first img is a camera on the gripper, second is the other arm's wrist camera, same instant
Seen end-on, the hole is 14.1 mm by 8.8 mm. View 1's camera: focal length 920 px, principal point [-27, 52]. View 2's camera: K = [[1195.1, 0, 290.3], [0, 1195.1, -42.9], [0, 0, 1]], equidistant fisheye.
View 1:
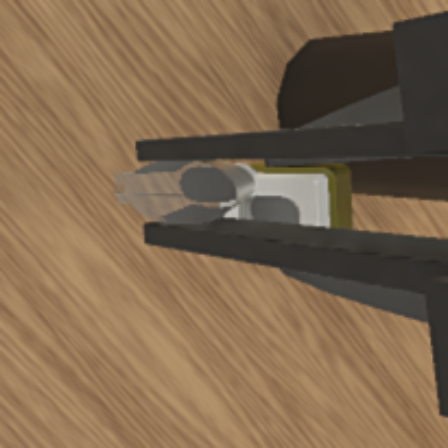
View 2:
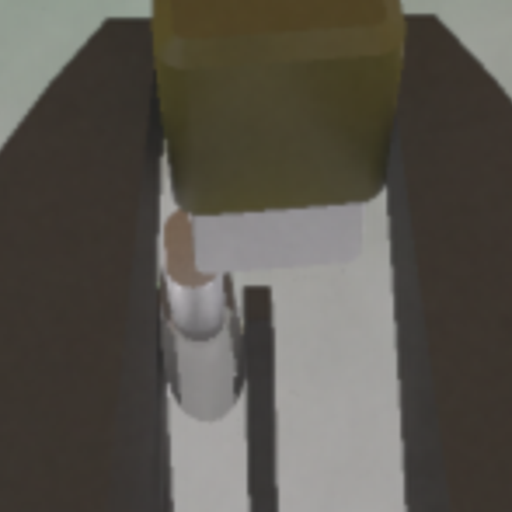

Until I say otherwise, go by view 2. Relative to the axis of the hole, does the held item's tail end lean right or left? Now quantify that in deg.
0 deg
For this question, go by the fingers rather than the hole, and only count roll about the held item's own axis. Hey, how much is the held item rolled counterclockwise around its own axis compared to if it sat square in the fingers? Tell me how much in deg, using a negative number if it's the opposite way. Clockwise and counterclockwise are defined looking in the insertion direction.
-4
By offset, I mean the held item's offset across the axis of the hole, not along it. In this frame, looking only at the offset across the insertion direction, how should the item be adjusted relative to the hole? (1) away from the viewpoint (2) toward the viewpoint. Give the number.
2
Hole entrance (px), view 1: [267, 214]
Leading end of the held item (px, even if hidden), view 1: [229, 179]
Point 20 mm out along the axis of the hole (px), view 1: [245, 224]
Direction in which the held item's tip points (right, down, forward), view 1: [0.51, 0.05, 0.86]
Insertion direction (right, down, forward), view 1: [0.51, 0.05, 0.86]
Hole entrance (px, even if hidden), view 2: [269, 179]
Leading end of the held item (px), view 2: [191, 246]
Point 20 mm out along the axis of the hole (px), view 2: [269, 265]
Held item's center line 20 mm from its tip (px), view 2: [199, 315]
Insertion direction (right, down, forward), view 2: [0.01, -0.68, -0.73]
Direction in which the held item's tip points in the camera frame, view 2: [0.01, -0.68, -0.73]
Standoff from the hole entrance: 19 mm
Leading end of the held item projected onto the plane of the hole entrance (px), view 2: [181, 162]
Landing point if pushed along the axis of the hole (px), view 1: [252, 173]
